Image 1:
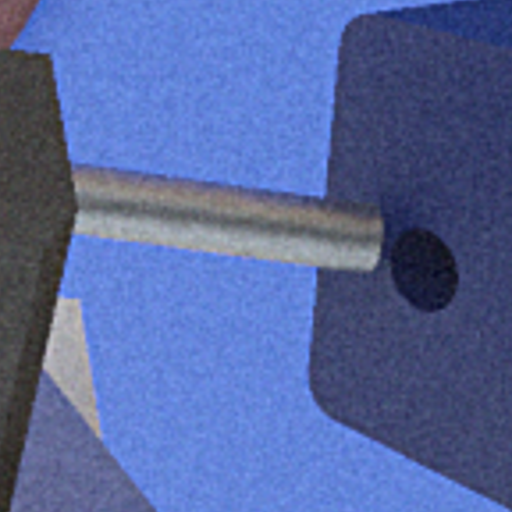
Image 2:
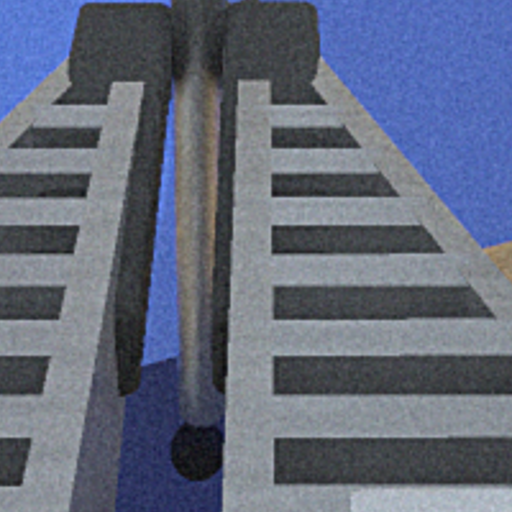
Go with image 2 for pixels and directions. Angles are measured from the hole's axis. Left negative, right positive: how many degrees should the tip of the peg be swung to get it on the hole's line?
-2°

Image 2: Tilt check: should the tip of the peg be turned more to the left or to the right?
left

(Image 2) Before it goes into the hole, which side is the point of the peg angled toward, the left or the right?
It's angled toward the right.

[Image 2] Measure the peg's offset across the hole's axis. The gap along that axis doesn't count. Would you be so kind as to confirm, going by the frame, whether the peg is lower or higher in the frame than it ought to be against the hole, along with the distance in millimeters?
Higher, 3.5 mm

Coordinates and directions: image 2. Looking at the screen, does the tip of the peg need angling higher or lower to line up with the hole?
Higher

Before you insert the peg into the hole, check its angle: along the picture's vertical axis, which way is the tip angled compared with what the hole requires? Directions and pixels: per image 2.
Down
